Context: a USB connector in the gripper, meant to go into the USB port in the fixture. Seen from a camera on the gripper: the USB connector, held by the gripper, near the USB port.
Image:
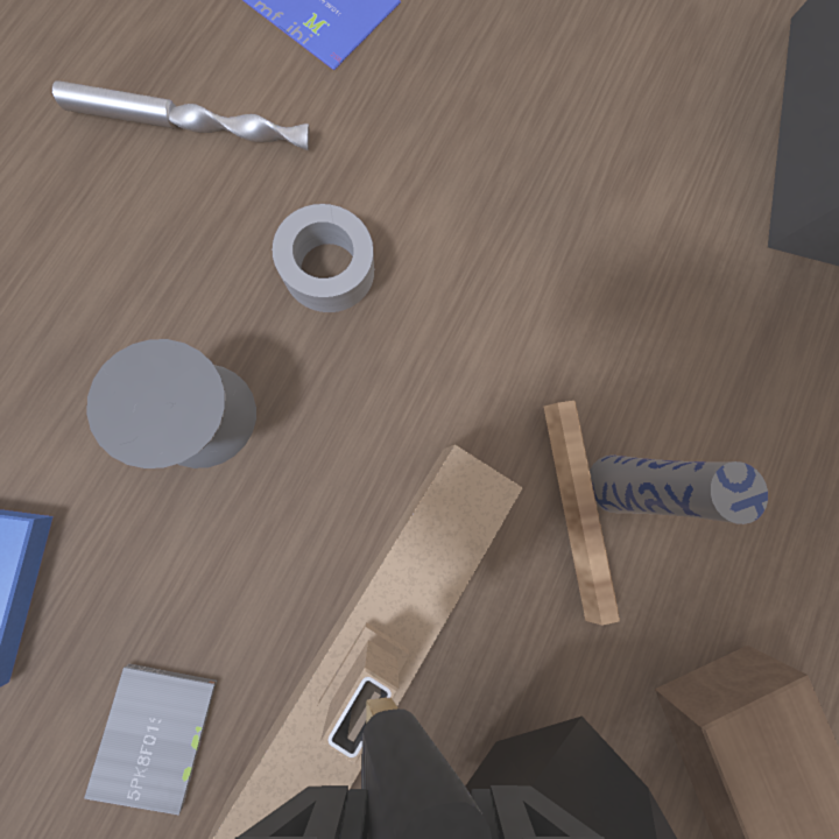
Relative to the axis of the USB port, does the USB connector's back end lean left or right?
Right
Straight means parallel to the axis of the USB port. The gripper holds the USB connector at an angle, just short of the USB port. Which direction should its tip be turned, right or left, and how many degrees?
Right, 8.1 degrees
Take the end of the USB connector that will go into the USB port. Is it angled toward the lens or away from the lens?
Away from the lens
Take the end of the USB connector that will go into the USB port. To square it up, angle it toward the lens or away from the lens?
Toward the lens
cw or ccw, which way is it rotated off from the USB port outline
ccw
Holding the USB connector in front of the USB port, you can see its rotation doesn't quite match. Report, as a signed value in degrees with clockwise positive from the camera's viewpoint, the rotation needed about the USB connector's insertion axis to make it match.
+32.5 degrees
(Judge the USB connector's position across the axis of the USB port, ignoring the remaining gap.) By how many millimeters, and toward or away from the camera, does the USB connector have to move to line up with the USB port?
2.0 mm away from the camera.
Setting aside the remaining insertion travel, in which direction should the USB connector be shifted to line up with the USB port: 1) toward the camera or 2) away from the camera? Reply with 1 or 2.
2
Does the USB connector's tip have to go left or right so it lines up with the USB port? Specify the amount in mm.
3.8 mm left
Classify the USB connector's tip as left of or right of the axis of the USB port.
Right
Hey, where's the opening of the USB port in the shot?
(360, 716)
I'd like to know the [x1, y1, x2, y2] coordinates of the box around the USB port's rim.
[330, 678, 389, 755]
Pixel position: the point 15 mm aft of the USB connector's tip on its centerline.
(394, 779)
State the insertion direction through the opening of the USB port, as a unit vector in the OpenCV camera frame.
[-0.08, 0.12, 0.99]
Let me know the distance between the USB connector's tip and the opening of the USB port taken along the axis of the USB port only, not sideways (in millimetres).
9.7
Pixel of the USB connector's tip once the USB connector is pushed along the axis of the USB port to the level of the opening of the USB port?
(380, 705)
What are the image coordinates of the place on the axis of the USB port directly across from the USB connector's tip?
(355, 752)
